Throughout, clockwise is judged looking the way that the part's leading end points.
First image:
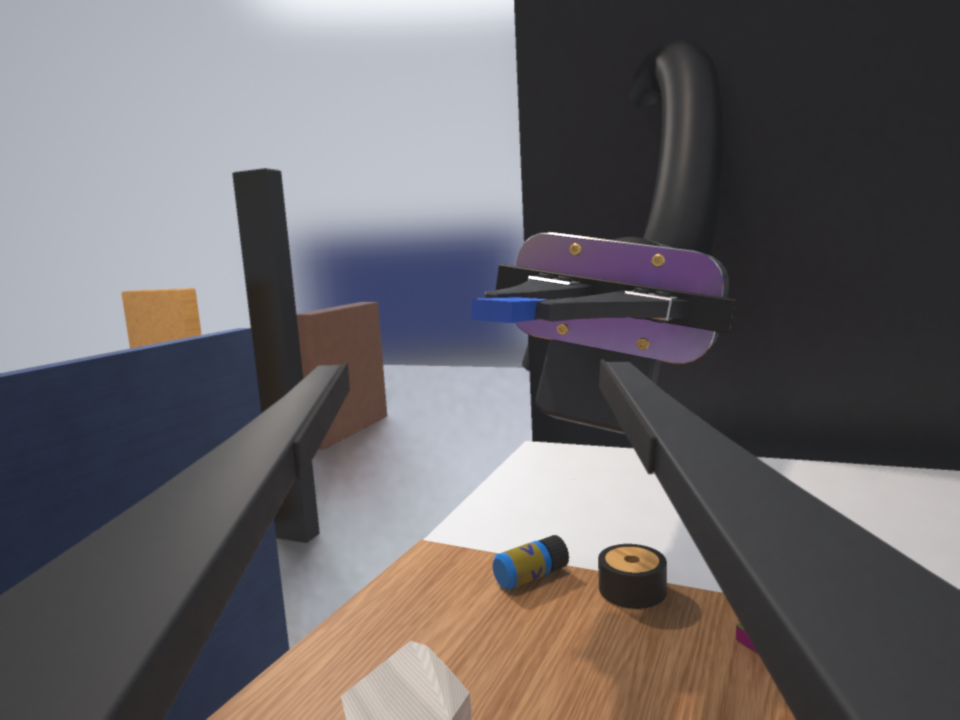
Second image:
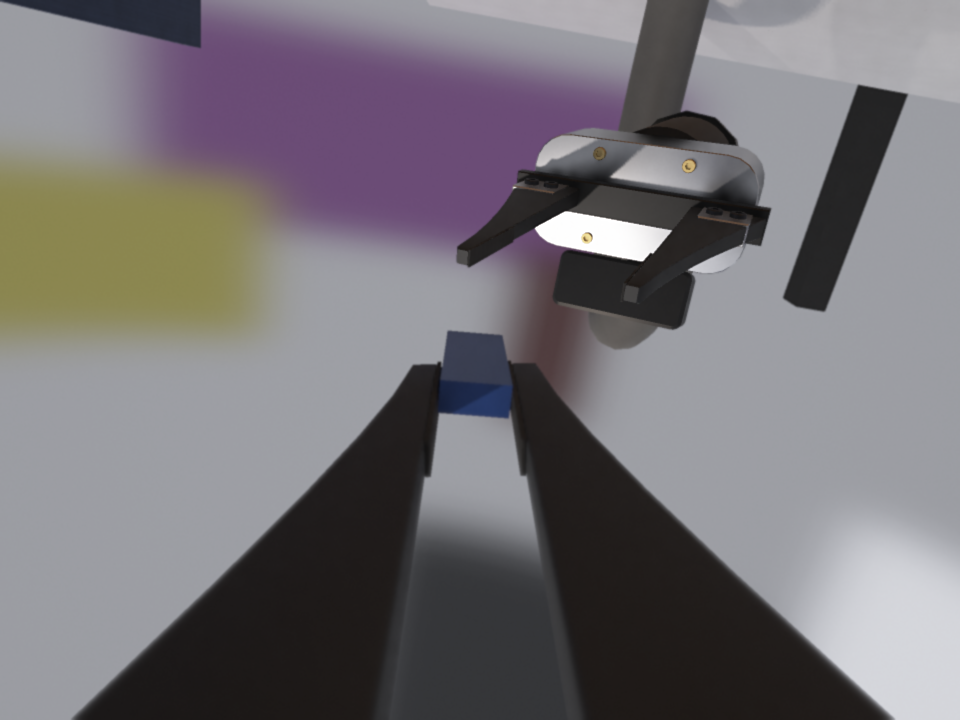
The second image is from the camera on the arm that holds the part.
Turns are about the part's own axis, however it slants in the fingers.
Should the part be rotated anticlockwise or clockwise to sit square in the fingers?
anticlockwise

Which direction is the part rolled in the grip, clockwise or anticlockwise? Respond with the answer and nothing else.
clockwise
